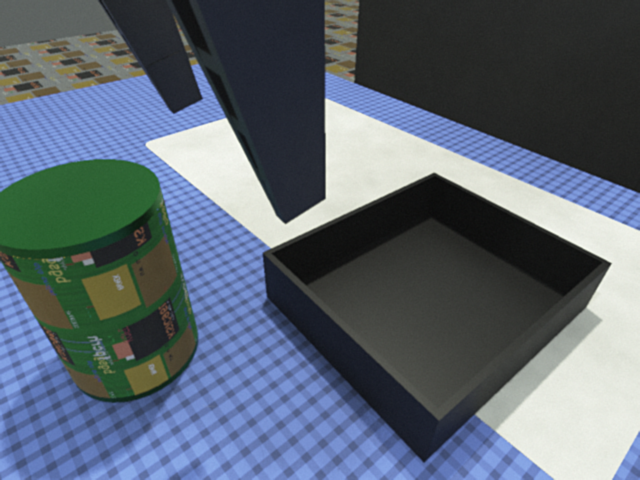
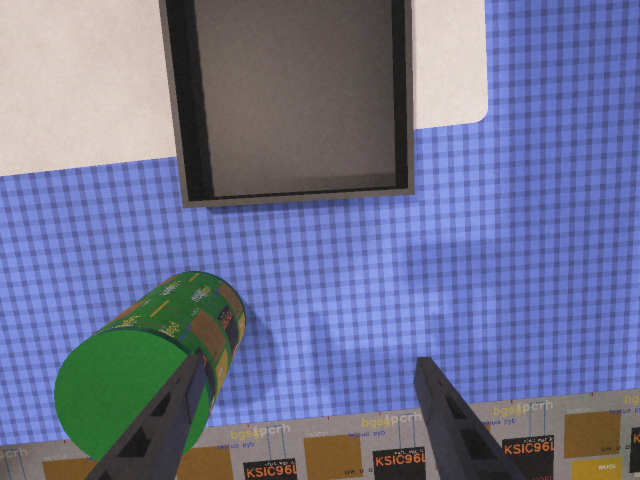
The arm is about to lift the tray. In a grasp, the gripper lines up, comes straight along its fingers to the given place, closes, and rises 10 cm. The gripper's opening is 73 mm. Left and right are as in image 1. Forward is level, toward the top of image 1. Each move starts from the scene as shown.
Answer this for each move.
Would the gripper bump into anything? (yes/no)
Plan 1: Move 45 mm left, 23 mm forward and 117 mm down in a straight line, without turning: yes
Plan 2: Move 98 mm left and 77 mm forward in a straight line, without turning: no
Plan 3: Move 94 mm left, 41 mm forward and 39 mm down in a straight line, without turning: no
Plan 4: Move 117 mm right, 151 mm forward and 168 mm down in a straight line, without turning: yes
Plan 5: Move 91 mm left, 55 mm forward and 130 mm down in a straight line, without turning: yes
